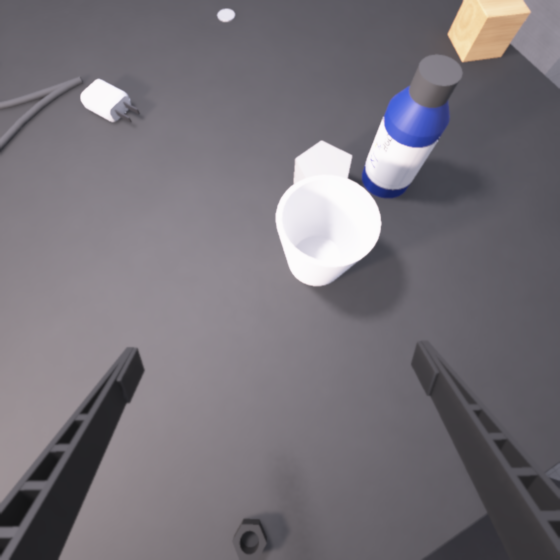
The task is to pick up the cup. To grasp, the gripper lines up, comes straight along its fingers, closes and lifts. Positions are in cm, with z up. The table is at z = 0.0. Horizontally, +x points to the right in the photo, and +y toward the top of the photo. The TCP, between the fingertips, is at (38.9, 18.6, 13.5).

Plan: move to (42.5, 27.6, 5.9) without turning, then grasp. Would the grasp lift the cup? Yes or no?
Yes

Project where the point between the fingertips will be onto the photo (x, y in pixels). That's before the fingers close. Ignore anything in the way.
(329, 236)

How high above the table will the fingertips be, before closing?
5.9 cm

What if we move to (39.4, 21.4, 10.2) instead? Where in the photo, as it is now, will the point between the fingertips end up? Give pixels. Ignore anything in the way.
(288, 306)

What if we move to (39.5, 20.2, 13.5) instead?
(292, 316)

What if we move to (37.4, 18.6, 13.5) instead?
(239, 355)

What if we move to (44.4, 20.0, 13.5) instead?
(416, 321)
